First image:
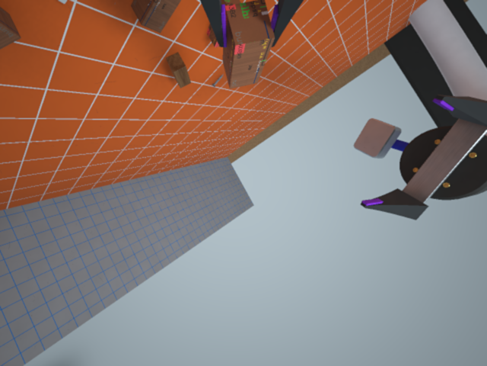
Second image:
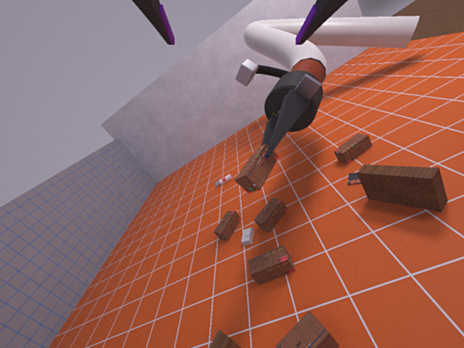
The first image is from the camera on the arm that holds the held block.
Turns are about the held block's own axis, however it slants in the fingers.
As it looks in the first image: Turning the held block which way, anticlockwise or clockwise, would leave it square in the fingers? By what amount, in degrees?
15 degrees clockwise

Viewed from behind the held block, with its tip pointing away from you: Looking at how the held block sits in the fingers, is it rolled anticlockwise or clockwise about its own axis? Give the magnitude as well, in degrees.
15 degrees anticlockwise

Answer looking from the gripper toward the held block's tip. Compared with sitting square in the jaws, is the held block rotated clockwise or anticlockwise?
Anticlockwise

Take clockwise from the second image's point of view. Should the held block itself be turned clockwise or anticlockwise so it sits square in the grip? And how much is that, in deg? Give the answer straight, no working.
15 degrees anticlockwise
